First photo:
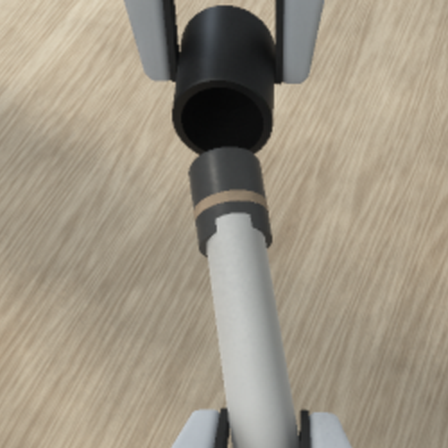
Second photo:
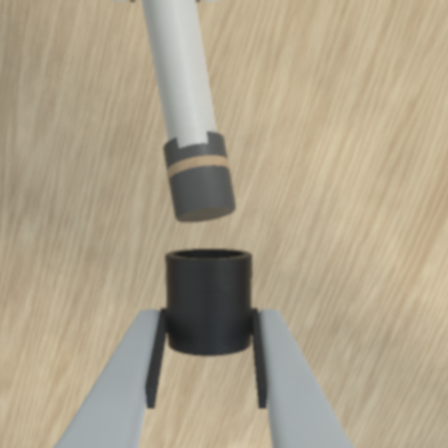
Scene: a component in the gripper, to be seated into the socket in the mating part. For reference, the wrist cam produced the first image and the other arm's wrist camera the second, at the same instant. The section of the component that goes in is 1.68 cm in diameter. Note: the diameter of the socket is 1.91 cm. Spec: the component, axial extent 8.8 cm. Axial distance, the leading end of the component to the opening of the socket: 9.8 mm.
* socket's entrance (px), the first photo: x=222, y=123
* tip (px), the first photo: x=224, y=167
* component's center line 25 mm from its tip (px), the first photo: x=239, y=268
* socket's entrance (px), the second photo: x=208, y=253
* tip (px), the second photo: x=206, y=214
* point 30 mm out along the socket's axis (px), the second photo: x=208, y=133
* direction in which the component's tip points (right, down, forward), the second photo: [0.17, 0.98, 0.01]
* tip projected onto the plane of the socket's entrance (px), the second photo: x=206, y=251
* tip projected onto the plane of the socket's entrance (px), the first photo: x=226, y=136

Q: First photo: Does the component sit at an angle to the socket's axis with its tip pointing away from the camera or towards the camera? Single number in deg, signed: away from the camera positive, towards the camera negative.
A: -15

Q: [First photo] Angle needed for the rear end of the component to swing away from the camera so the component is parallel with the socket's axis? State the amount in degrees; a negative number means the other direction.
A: -15

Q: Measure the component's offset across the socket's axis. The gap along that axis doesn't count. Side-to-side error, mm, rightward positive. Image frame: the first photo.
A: 1.2 mm

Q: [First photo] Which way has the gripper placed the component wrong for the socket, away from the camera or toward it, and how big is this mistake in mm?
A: Away from the camera, 3.6 mm.

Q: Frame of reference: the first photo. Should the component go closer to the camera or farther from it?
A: Closer

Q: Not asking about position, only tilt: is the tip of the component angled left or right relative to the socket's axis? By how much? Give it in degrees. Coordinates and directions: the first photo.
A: 12° left
